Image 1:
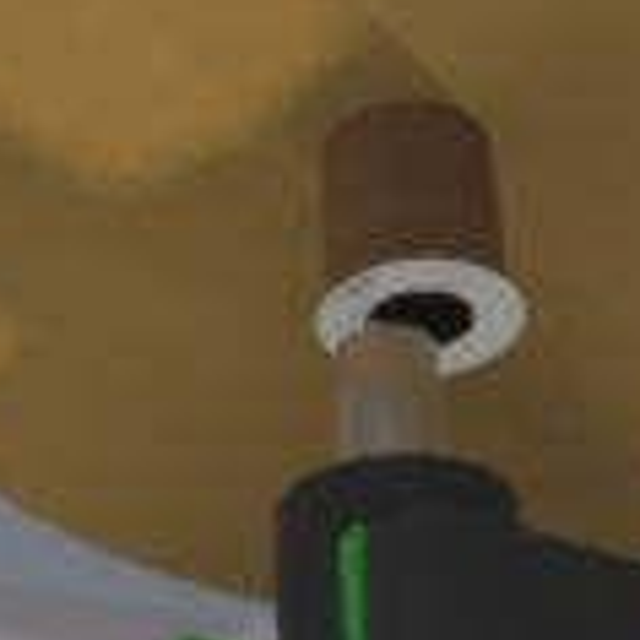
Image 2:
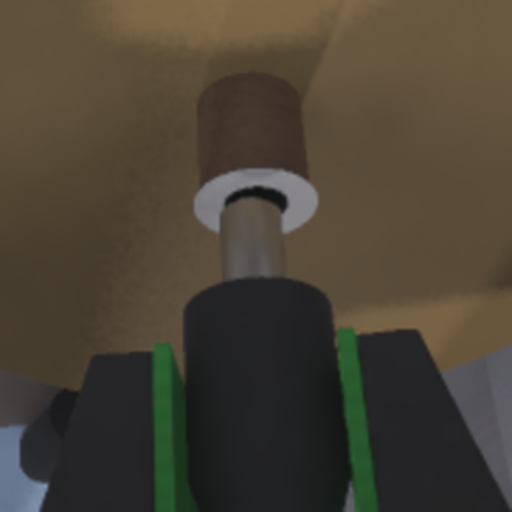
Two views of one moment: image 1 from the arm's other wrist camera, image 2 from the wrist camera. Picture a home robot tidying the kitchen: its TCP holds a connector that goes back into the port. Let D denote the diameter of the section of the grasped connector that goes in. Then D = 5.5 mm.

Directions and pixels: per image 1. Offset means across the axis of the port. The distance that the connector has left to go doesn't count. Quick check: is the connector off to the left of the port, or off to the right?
It's off to the left.

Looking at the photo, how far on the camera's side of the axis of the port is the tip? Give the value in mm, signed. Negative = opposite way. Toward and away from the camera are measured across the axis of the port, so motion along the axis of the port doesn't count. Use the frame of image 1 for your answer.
1.1

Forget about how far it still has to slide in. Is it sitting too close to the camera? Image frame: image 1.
Yes
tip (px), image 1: (385, 342)
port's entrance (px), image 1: (420, 319)
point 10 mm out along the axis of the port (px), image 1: (434, 473)
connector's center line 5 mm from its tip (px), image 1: (390, 418)
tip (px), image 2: (250, 209)
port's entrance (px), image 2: (255, 204)
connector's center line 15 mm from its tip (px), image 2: (260, 355)
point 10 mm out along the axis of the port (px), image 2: (262, 296)
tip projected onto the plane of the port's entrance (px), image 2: (248, 191)
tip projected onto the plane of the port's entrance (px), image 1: (383, 311)
